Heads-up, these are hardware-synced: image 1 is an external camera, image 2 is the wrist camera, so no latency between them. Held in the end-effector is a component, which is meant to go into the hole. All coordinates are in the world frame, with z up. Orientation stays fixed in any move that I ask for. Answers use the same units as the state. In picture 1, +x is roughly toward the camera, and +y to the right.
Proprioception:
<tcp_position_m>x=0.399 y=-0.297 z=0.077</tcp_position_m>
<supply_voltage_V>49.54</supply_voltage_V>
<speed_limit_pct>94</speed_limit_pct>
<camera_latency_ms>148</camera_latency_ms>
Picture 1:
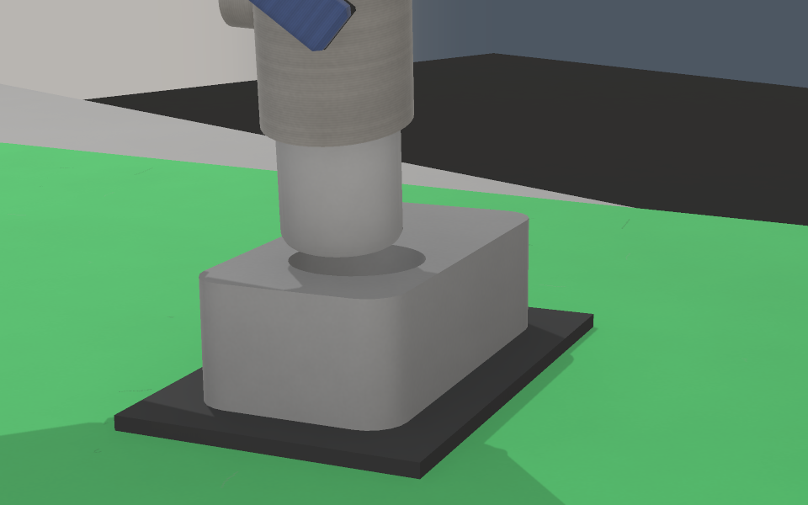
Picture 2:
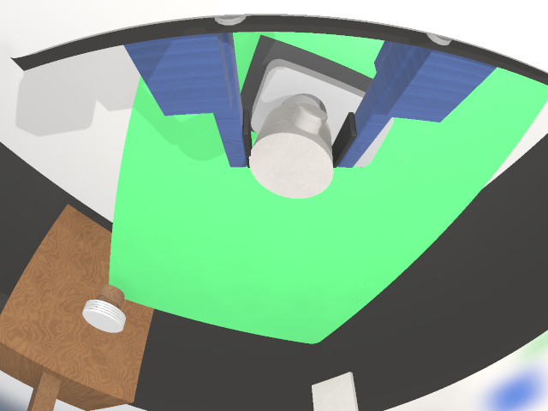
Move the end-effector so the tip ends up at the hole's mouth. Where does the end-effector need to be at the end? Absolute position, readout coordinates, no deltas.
x=0.397 y=-0.294 z=0.071

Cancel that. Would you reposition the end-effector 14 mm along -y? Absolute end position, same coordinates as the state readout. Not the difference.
x=0.399 y=-0.311 z=0.077

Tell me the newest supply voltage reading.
49.54 V
